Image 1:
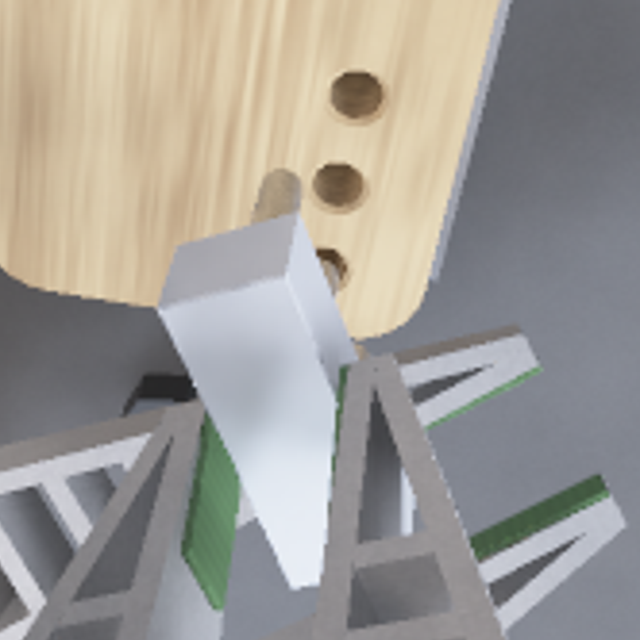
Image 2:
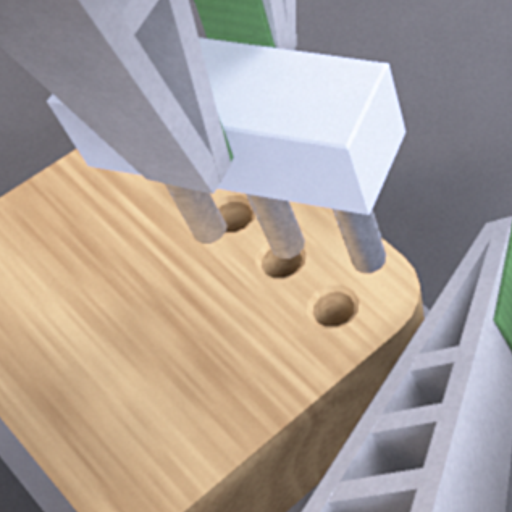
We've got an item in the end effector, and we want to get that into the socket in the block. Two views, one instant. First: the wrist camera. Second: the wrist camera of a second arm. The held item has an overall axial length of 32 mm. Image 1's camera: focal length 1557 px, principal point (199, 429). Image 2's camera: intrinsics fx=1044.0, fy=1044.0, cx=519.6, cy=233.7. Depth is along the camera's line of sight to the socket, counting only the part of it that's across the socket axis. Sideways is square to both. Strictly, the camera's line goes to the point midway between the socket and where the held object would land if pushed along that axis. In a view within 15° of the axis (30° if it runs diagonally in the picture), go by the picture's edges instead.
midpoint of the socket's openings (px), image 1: (337, 187)
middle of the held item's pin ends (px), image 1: (318, 276)
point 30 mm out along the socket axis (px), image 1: (322, 343)
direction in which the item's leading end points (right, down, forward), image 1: [0.15, -0.60, 0.79]
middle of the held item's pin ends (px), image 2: (288, 244)
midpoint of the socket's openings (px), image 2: (280, 259)
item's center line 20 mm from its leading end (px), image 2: (246, 149)
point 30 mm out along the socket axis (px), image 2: (233, 124)
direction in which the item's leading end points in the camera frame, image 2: [0.08, 0.59, 0.80]
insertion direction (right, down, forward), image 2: [0.01, 0.58, 0.81]
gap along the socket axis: 10 mm
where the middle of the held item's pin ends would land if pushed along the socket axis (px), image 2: (301, 284)
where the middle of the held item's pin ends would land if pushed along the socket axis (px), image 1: (323, 227)
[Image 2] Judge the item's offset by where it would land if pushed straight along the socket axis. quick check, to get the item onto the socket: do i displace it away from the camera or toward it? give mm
away from the camera, 6 mm
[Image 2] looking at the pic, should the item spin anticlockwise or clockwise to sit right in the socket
clockwise
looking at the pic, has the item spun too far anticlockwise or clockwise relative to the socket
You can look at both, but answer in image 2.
anticlockwise
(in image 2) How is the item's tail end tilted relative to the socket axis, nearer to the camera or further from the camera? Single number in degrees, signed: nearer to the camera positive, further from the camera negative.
-2
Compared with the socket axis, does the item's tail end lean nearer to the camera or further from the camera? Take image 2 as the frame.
further
